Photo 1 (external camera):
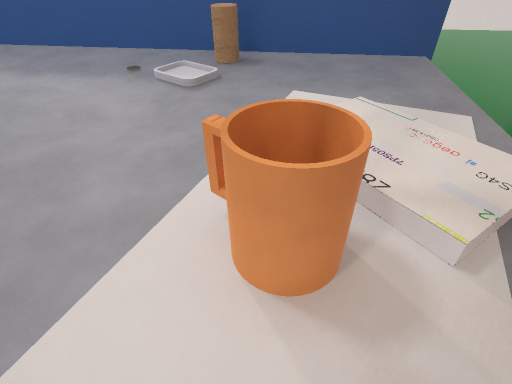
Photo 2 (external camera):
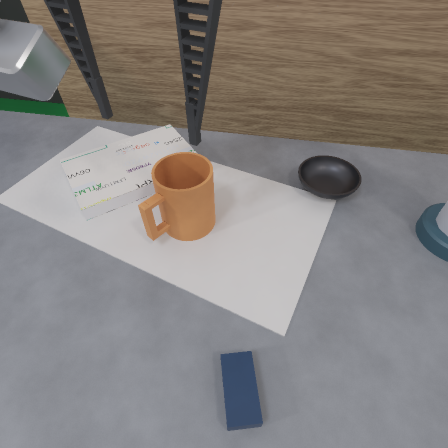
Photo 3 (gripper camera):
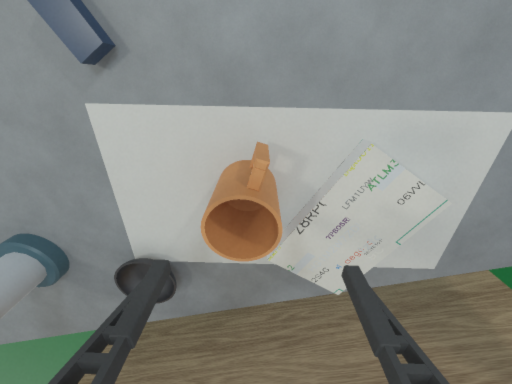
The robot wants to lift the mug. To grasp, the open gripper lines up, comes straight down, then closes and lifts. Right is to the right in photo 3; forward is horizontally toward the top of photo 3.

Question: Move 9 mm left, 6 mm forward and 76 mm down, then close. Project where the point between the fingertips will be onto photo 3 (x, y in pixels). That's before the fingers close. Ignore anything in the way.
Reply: [247, 194]

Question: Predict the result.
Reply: It slips out as the fingers close.
